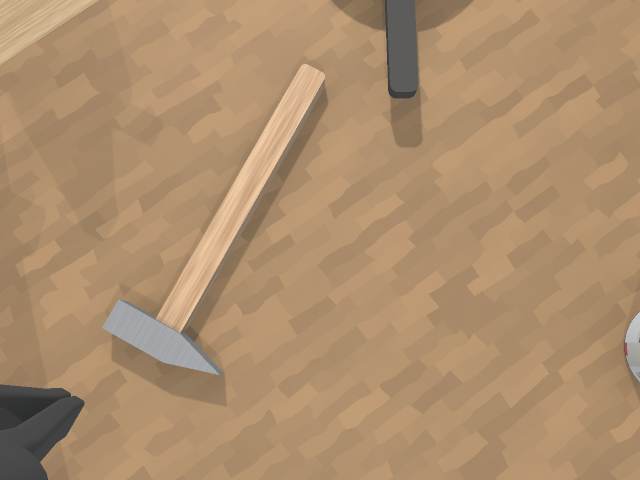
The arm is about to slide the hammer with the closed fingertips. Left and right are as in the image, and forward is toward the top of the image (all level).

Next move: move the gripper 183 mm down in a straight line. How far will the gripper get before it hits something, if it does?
All the way
